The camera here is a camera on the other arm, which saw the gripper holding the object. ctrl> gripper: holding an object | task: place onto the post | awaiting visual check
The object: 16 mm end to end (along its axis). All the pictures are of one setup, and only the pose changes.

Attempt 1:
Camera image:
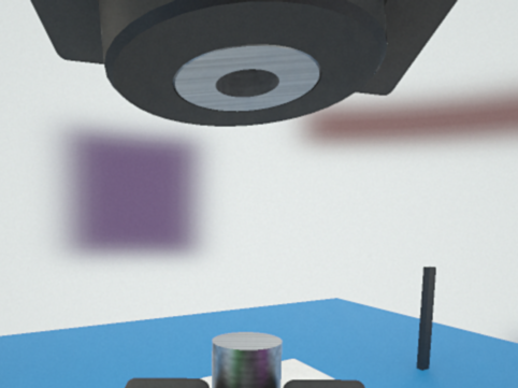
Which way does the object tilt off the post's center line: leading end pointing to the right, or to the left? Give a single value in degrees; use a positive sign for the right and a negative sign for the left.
6
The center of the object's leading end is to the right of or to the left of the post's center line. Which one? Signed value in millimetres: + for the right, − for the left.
-0.5
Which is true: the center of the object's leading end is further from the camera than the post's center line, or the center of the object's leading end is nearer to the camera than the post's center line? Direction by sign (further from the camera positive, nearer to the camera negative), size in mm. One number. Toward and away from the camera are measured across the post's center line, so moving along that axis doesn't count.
6.7
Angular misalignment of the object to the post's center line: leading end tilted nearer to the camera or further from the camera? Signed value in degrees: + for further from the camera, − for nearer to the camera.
-1

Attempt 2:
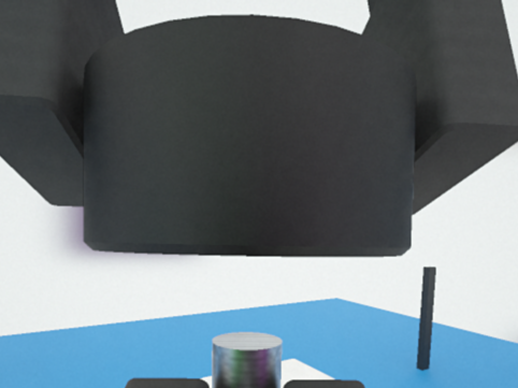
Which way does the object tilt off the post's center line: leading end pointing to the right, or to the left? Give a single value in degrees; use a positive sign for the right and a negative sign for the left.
0
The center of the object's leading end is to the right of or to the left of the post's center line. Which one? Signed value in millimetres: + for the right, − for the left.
0.0
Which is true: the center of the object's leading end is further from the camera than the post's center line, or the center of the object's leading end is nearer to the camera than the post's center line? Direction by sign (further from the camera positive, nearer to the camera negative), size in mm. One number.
0.0
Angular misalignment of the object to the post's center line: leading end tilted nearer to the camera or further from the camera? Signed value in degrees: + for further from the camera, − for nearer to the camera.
0

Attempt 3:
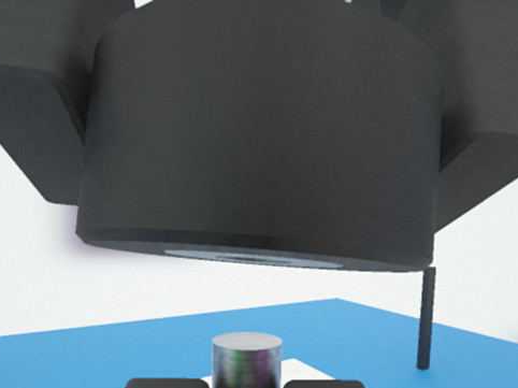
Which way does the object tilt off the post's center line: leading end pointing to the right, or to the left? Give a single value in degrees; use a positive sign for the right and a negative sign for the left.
-4
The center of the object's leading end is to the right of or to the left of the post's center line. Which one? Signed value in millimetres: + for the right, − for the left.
0.6
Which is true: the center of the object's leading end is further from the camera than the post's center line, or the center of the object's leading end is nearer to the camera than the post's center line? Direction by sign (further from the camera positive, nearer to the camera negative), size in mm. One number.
-3.4
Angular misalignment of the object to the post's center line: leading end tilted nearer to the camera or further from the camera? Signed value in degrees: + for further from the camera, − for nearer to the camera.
-5

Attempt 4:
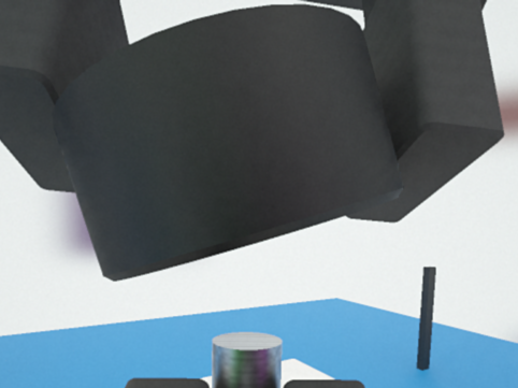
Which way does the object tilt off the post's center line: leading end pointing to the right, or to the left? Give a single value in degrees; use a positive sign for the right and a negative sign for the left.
18
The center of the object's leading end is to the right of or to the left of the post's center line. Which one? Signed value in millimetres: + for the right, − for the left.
0.7
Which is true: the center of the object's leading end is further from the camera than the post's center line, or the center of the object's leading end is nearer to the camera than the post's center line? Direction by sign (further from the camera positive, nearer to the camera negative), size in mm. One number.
1.7
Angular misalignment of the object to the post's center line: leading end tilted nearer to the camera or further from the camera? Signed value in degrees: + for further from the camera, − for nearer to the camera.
2

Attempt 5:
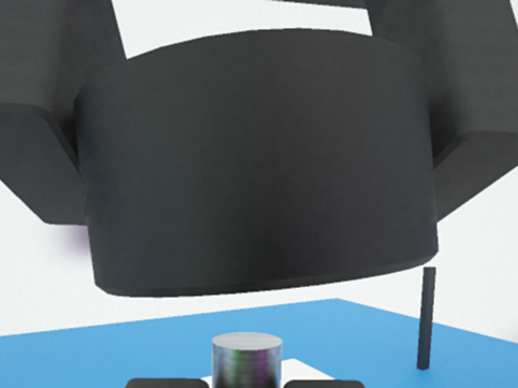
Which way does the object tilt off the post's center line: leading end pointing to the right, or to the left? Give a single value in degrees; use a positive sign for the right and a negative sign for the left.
7
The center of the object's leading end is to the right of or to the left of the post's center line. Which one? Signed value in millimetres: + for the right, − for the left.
1.9
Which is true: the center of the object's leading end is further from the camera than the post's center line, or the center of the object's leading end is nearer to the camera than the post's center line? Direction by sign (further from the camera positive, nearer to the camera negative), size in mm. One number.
-2.0
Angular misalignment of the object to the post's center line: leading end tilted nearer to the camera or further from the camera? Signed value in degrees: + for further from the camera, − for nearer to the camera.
1

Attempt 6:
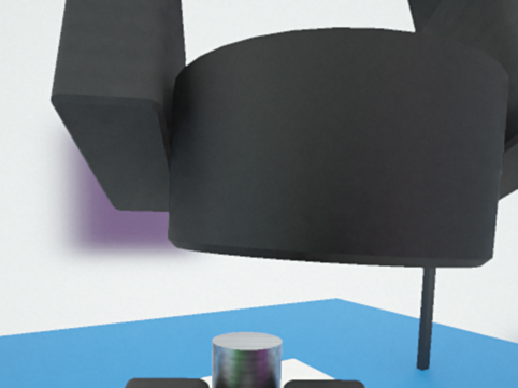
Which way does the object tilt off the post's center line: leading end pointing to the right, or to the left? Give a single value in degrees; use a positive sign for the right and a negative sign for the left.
-2
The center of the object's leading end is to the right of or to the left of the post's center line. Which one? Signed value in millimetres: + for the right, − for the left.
8.1
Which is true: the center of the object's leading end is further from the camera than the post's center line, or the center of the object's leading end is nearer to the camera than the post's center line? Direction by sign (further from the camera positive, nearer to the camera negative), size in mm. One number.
1.3
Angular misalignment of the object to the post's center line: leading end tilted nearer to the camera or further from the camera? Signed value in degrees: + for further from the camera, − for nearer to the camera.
1

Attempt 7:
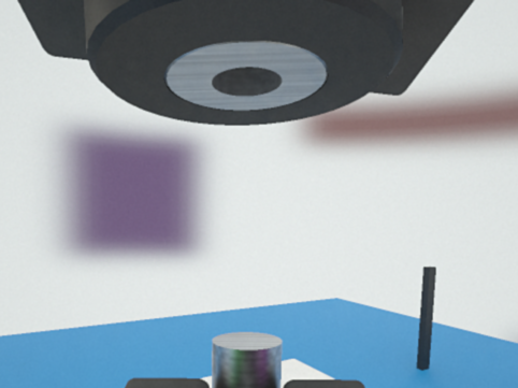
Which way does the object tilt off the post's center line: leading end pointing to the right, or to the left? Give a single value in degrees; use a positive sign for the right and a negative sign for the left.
3
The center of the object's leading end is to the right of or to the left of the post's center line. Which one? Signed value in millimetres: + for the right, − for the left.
-0.6
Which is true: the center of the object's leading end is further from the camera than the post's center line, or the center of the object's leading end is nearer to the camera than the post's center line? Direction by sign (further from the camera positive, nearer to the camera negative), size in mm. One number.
2.1

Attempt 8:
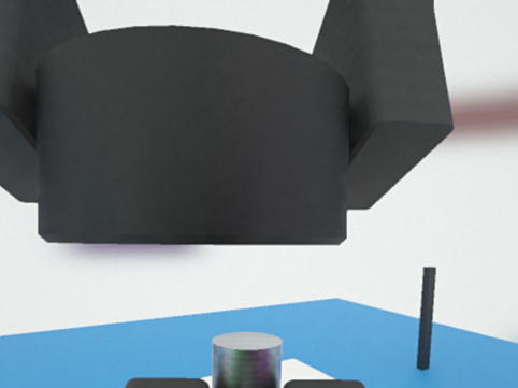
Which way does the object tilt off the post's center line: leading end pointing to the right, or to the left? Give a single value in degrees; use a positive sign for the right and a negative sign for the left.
0
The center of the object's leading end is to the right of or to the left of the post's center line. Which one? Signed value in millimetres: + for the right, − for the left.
-5.6
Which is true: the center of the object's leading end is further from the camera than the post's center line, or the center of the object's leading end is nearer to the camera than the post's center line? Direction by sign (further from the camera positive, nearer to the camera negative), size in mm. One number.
3.3
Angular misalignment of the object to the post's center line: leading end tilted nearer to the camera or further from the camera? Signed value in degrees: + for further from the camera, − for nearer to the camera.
0
